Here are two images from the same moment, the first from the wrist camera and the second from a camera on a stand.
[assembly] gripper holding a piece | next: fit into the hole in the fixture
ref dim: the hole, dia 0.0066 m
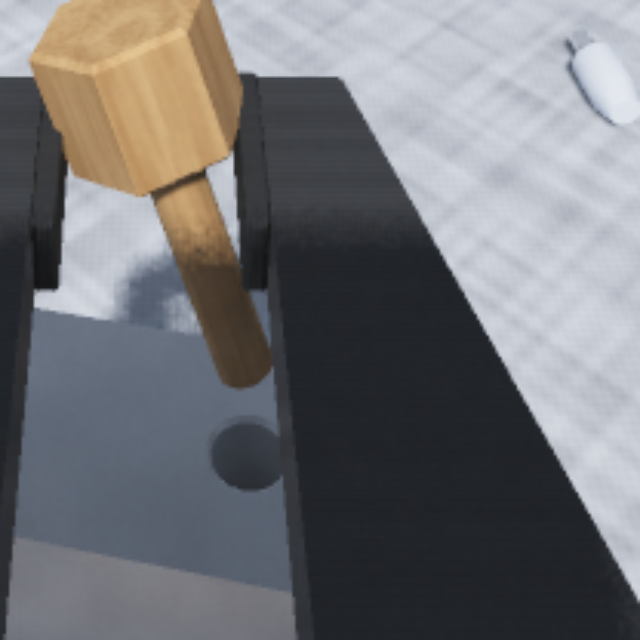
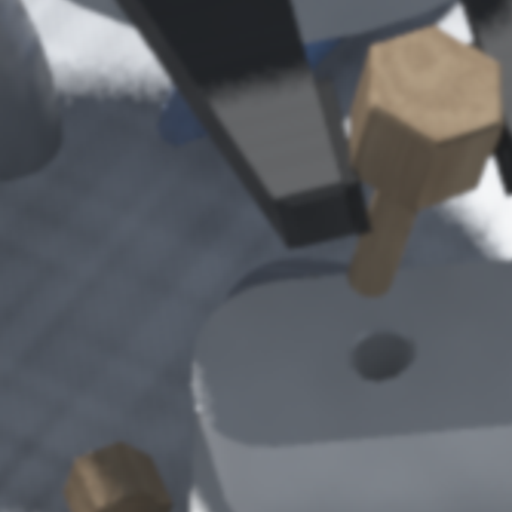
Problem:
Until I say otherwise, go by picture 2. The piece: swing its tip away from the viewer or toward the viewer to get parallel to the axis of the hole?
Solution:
Toward
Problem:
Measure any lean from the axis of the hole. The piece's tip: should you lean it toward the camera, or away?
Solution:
toward
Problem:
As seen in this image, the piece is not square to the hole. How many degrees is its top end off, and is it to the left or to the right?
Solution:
18 degrees, to the right
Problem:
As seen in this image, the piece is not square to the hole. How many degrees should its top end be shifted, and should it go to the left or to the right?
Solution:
18 degrees, to the left
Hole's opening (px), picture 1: (249, 452)
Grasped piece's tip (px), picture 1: (247, 370)
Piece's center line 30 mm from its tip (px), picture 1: (134, 64)
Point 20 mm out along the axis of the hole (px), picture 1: (257, 290)
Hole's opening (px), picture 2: (381, 353)
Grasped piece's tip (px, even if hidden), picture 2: (368, 280)
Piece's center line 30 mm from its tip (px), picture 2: (428, 110)
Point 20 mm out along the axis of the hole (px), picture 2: (351, 232)
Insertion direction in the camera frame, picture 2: [0.10, 0.59, 0.80]
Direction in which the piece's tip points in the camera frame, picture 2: [-0.25, 0.49, 0.83]
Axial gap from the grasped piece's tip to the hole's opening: 11.3 mm
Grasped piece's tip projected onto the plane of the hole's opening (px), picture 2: (384, 347)
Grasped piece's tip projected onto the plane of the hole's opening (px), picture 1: (243, 459)
